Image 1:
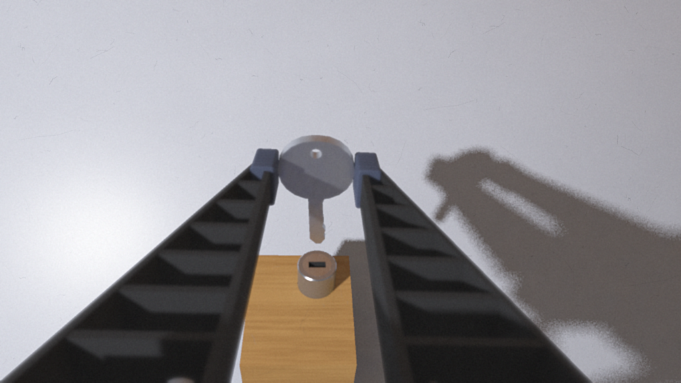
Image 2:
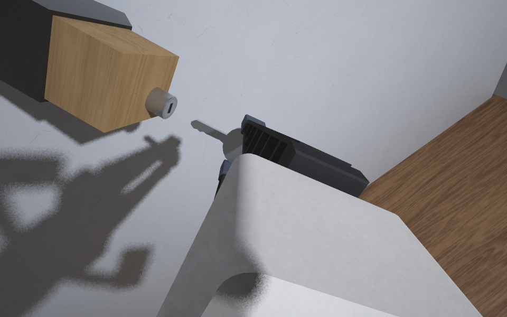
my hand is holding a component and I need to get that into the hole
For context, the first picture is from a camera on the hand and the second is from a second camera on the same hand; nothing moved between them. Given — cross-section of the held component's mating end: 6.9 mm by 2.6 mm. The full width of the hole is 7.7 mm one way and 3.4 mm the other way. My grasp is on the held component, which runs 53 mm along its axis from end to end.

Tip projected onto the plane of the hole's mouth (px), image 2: [167, 108]
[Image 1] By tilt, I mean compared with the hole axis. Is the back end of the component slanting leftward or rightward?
It slants leftward.
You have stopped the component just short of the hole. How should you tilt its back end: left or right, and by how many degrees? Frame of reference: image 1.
Right, 3°
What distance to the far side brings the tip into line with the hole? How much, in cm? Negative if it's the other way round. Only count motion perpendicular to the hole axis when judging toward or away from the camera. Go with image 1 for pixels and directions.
+0.31
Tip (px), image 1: [318, 241]
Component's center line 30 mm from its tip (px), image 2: [231, 142]
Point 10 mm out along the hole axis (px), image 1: [317, 250]
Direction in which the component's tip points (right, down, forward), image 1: [-0.01, 0.74, 0.67]
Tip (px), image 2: [191, 122]
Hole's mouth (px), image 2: [170, 108]
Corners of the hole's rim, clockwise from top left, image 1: [308, 261], [325, 261], [325, 267], [308, 267]
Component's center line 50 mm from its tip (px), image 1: [315, 144]
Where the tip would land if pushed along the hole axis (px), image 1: [317, 270]
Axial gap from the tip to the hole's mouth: 1.91 cm
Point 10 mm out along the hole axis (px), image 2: [182, 115]
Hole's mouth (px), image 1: [317, 264]
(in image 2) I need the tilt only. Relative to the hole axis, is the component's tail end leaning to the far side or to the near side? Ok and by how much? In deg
Near side, 1 degree
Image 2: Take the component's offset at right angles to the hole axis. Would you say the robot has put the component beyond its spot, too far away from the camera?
No
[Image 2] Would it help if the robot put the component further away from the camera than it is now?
Yes
